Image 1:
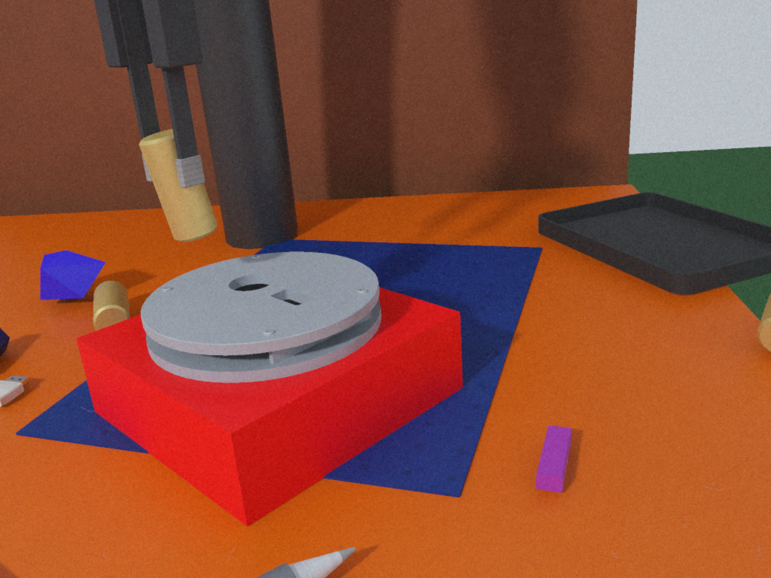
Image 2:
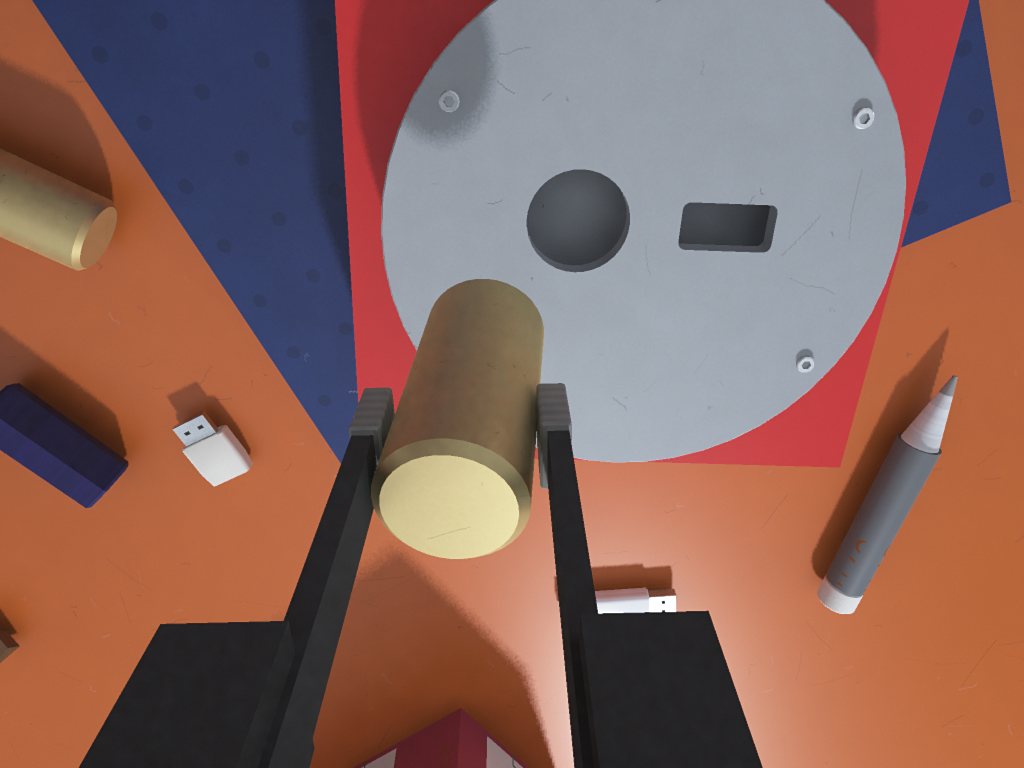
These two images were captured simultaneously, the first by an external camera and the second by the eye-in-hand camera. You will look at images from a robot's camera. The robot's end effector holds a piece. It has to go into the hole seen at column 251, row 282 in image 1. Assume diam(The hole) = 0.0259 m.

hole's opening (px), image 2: (578, 222)
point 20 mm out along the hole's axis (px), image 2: (586, 244)
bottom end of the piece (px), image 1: (196, 233)
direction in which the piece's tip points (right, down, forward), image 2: [0.07, -0.56, 0.83]
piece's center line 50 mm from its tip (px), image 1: (166, 148)
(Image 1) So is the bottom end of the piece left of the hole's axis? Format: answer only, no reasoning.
yes
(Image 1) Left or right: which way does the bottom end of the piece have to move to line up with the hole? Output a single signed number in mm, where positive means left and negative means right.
-25.6
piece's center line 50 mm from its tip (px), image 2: (455, 476)
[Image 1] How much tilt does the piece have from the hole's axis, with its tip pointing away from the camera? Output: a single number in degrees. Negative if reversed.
0
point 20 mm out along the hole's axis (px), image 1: (246, 249)
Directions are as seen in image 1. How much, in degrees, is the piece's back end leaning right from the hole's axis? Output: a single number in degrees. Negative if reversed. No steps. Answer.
-9
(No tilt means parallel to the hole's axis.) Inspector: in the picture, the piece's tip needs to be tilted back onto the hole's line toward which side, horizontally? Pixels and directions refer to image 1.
Left
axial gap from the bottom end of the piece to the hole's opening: 30.5 mm
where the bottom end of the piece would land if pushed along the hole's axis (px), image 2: (489, 283)
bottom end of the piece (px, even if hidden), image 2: (486, 327)
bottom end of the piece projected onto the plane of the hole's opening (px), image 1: (205, 283)
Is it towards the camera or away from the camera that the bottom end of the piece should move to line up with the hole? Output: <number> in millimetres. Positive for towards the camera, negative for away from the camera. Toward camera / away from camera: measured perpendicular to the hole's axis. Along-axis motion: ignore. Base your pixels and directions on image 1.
+10.0
